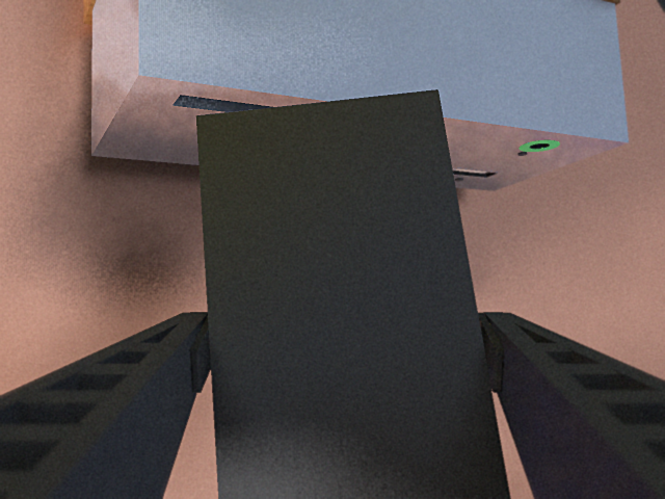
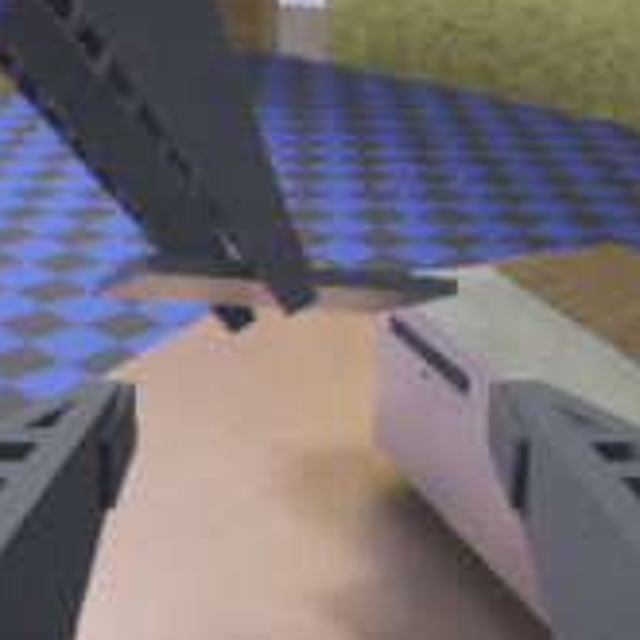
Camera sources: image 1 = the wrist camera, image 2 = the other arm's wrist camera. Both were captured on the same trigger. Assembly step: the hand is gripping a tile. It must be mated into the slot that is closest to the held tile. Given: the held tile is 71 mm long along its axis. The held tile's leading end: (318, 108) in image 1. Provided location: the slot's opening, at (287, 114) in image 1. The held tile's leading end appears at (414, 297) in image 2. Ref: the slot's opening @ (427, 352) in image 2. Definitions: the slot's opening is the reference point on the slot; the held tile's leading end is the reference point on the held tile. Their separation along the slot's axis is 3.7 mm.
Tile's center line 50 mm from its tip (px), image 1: (354, 419)
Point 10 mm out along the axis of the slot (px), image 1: (289, 168)
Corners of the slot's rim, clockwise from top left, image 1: (180, 94), (391, 122), (377, 130), (172, 105)
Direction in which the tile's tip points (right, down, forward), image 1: [-0.11, -0.94, 0.32]
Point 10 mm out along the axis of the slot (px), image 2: (389, 359)
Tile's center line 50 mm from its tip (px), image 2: (209, 283)
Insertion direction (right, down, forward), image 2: [0.93, -0.12, 0.35]
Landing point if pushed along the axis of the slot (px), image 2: (429, 295)
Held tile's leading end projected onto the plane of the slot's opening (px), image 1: (317, 85)
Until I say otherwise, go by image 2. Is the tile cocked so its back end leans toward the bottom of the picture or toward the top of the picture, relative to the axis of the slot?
Up
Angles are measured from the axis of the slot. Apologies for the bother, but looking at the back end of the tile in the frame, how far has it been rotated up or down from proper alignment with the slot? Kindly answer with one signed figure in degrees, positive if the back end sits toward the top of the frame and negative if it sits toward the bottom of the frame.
+10°
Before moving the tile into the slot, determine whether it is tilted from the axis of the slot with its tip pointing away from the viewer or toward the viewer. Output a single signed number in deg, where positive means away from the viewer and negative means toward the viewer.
+4
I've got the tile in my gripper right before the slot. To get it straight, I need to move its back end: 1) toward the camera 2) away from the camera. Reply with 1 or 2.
2
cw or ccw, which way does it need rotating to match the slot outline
cw
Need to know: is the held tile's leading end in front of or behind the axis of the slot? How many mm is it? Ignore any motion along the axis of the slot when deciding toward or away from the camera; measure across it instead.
In front, 5.5 mm
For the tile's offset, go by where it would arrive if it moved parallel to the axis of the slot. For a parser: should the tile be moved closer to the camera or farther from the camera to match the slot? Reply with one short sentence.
It should be moved farther from the camera.
